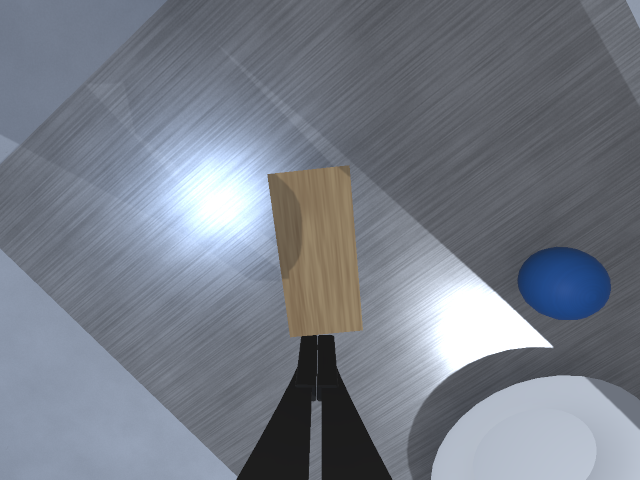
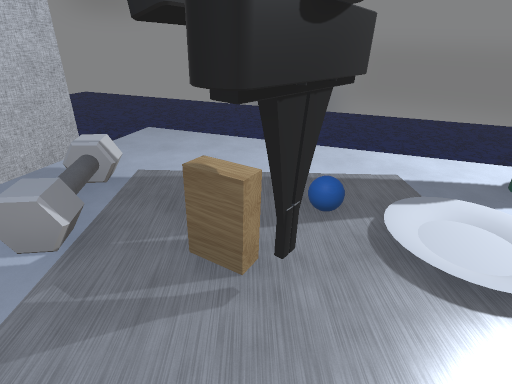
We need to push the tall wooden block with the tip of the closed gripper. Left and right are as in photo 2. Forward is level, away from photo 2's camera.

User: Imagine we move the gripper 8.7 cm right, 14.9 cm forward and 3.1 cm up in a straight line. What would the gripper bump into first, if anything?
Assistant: Nothing
